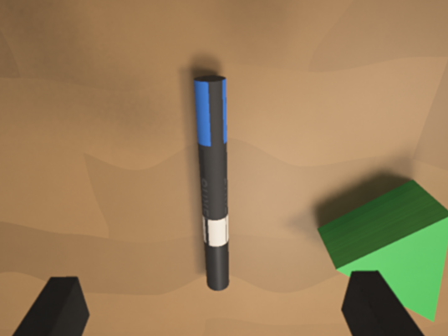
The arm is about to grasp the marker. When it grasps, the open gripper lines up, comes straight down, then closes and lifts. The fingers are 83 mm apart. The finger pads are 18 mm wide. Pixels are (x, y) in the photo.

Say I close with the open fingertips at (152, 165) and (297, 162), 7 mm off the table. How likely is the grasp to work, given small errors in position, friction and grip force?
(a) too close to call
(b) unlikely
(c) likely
c
